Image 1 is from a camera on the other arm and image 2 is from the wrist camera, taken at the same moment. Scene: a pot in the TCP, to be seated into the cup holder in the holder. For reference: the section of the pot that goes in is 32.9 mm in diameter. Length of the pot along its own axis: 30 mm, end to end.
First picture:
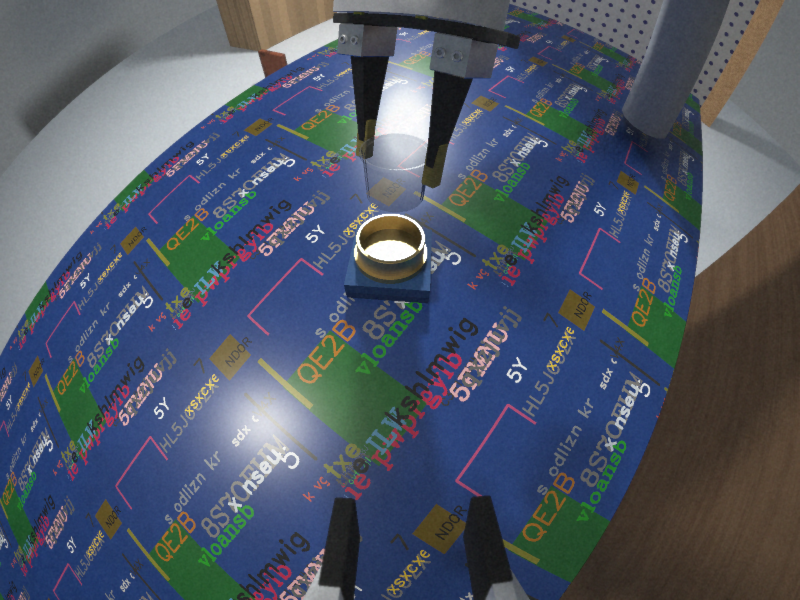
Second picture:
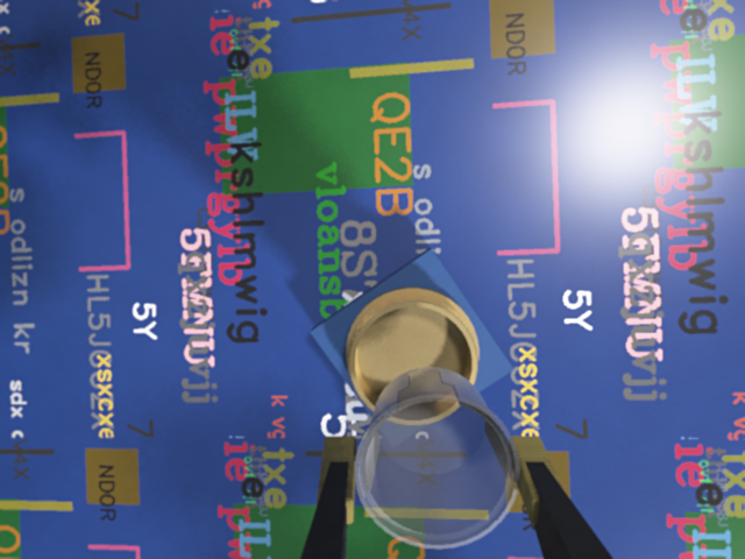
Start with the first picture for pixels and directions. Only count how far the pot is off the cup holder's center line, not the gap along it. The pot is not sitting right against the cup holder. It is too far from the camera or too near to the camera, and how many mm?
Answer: Too far from the camera, by 9.9 mm.
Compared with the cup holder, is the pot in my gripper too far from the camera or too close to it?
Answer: It's too far from the camera.
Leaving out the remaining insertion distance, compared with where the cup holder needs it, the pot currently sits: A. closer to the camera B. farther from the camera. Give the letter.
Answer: B
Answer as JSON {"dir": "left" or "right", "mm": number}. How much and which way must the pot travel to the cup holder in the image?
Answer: {"dir": "left", "mm": 2.9}
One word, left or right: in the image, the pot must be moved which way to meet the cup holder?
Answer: left
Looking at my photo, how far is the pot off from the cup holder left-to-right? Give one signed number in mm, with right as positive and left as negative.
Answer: +2.9 mm
